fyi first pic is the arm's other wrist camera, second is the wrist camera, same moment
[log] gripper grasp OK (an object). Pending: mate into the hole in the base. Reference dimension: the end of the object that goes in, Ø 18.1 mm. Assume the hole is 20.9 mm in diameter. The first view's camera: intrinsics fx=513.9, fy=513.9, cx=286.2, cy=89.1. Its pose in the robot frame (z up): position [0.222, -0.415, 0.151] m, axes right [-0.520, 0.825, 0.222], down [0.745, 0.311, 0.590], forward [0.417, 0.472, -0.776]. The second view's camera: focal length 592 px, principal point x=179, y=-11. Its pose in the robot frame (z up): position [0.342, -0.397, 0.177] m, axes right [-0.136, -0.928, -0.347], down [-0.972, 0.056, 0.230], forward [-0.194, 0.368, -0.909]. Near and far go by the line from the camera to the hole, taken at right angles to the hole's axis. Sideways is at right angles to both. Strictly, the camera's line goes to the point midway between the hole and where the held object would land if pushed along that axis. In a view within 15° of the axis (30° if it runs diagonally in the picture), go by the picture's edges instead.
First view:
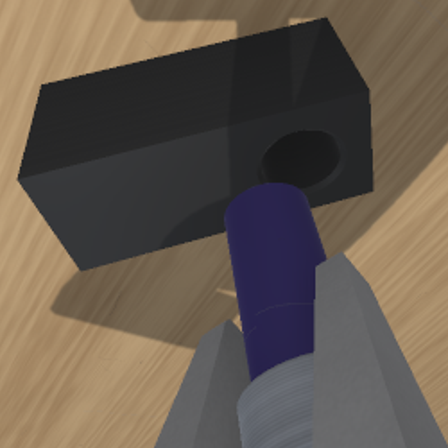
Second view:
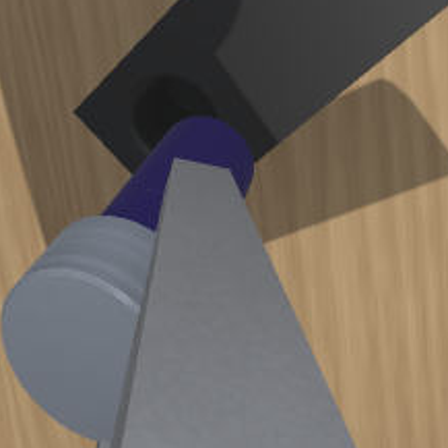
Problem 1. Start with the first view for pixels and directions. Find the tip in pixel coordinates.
x=265, y=209
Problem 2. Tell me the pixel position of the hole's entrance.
x=302, y=164
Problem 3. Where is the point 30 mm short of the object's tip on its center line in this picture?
x=299, y=346
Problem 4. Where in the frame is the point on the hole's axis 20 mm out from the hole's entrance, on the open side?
x=325, y=227
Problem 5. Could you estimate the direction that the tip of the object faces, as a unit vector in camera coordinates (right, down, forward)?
[-0.22, -0.59, 0.78]
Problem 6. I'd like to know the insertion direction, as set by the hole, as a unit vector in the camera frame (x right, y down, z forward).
[-0.22, -0.59, 0.78]
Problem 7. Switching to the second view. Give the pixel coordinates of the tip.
x=208, y=158
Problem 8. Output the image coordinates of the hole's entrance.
x=172, y=122
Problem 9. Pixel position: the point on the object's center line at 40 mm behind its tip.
x=113, y=311
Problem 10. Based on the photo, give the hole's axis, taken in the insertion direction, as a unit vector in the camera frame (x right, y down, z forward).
[0.35, -0.23, 0.91]
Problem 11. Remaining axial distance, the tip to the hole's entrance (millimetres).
17 mm
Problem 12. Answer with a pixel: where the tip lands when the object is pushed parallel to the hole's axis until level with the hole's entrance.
x=232, y=118
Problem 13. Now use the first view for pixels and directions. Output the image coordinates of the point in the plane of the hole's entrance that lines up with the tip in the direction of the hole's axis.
x=252, y=153
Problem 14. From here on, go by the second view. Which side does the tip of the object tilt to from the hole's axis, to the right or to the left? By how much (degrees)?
0 deg
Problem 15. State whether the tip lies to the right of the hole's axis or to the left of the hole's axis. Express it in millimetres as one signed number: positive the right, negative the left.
10
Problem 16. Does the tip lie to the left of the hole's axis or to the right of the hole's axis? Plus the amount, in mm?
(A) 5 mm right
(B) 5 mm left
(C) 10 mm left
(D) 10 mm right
D
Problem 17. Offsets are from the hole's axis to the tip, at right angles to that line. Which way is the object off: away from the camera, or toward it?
toward
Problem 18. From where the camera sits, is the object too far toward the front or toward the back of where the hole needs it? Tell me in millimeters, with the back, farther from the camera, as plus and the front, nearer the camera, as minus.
-10 mm
